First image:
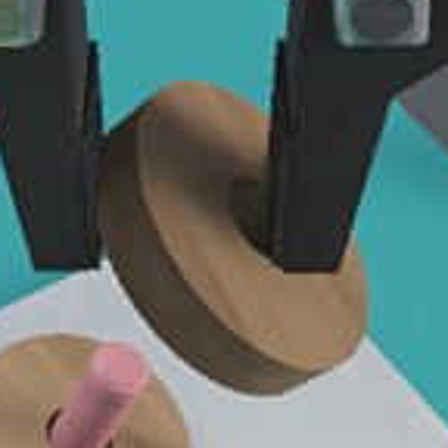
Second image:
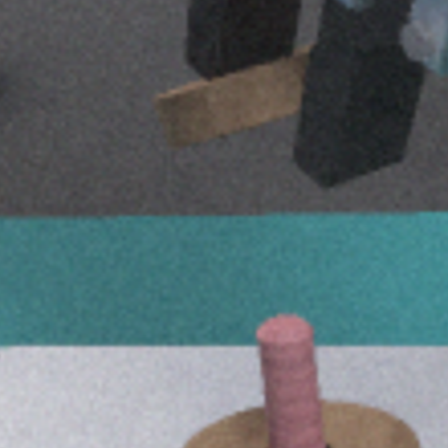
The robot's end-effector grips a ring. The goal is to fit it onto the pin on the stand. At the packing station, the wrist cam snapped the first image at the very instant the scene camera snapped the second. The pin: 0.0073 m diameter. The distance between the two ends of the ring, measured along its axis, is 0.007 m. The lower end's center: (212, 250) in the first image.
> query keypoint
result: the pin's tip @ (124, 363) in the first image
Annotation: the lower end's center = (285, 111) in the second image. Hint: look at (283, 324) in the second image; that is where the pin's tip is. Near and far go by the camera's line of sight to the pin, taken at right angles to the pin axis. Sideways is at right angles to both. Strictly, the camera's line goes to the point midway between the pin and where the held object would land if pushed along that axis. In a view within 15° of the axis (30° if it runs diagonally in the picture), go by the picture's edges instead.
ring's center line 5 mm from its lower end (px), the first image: (247, 227)
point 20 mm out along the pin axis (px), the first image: (184, 267)
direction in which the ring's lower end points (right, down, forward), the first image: [-0.66, 0.47, 0.59]
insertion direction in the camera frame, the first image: [-0.33, 0.61, 0.72]
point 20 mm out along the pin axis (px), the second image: (267, 179)
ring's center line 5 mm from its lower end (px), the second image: (273, 74)
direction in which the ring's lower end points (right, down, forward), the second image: [0.30, 0.94, -0.17]
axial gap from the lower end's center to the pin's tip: 28.1 mm
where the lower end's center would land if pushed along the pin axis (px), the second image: (307, 315)
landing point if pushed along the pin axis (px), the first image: (122, 391)
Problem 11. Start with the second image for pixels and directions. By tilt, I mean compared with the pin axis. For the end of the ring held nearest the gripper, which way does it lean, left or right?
left
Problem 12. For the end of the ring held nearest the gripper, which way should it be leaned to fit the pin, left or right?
right
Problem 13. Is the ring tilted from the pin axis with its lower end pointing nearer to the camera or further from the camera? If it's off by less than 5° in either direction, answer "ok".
nearer
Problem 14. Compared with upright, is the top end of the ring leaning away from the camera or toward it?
away
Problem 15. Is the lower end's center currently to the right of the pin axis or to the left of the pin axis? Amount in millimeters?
right, 3.2 mm
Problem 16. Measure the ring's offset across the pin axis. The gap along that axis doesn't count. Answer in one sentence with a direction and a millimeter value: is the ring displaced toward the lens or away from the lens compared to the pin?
It is displaced 2.2 mm away from the lens.
